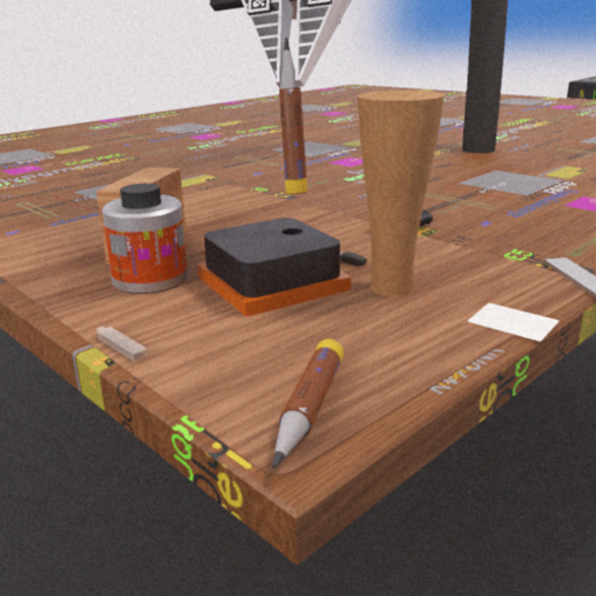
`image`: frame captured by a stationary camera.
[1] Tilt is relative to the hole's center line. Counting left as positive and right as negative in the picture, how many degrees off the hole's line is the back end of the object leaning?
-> 2.9°

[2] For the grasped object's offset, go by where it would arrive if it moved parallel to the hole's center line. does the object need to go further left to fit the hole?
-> yes

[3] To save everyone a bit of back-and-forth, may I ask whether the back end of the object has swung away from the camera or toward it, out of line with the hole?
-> Away
